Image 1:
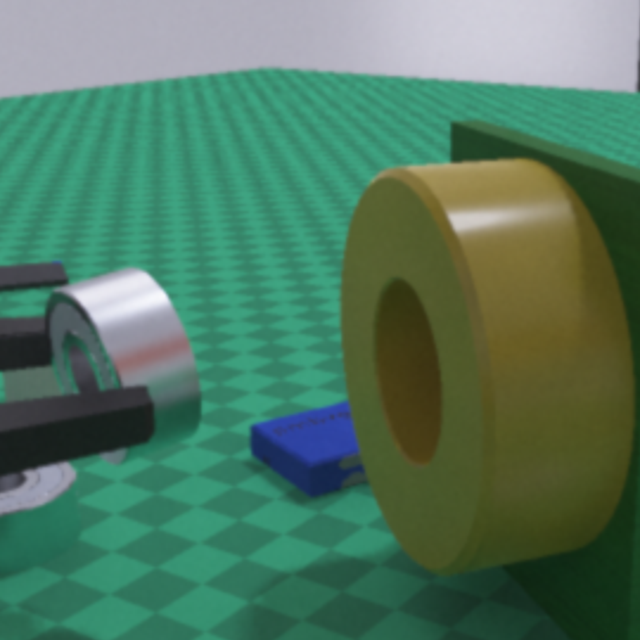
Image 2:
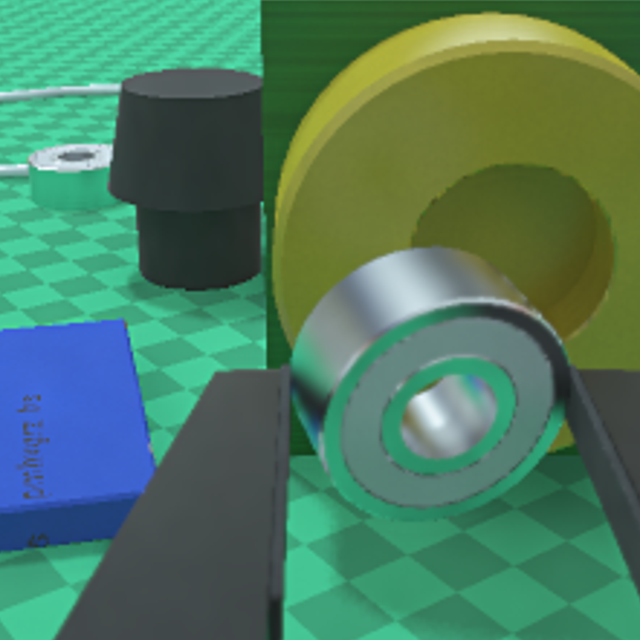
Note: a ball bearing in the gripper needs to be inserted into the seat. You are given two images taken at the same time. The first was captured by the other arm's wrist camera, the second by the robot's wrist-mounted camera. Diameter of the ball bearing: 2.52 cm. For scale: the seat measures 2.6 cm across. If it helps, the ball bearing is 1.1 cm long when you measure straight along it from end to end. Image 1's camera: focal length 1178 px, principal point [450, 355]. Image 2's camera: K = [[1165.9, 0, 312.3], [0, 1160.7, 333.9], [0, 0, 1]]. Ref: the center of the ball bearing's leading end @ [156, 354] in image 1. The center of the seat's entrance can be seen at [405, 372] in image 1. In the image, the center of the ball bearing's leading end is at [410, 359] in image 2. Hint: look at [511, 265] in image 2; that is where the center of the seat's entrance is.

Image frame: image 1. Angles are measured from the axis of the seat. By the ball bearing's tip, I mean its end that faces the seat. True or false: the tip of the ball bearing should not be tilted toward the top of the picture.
True

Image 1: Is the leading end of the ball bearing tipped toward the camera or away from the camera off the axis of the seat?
away

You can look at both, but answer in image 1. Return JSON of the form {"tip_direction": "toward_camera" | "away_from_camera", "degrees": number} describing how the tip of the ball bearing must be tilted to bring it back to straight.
{"tip_direction": "toward_camera", "degrees": 13.0}

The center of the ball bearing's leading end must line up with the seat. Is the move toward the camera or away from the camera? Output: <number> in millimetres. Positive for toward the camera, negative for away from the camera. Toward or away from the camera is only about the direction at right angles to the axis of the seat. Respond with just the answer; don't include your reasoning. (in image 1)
14
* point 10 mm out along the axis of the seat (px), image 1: [336, 382]
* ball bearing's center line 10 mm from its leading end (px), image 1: [88, 377]
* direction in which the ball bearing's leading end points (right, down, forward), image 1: [0.77, -0.31, 0.56]
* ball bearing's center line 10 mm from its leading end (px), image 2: [447, 414]
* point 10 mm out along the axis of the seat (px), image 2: [524, 295]
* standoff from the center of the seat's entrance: 31 mm
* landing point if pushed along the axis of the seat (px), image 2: [391, 251]
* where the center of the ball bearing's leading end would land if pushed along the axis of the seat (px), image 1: [368, 329]

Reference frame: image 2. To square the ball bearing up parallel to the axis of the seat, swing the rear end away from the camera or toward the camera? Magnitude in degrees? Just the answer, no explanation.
toward, 11.8°

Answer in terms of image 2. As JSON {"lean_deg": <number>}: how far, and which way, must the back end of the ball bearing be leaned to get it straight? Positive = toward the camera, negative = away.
{"lean_deg": 11.8}
